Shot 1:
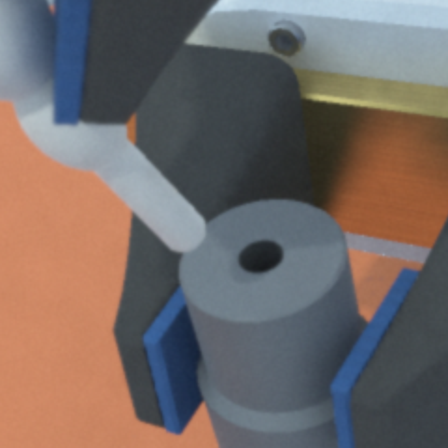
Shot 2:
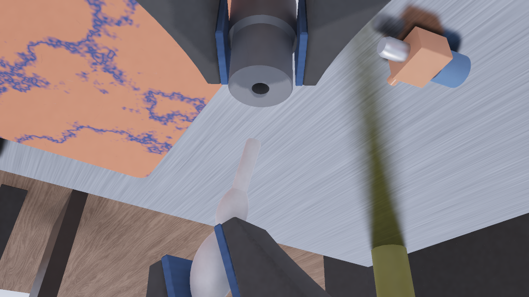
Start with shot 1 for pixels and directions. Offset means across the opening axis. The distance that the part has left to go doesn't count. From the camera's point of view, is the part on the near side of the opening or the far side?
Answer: The near side.

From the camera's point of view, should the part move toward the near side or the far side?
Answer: Toward the far side.

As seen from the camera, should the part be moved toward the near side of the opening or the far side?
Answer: far

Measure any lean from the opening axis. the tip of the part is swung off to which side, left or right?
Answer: right

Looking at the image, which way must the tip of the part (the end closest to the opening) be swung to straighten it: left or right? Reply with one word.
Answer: left

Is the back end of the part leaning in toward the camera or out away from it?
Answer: toward

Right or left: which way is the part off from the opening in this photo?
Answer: It's off to the left.

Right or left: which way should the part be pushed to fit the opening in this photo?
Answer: It should be pushed to the right.

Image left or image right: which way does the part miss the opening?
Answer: Image left
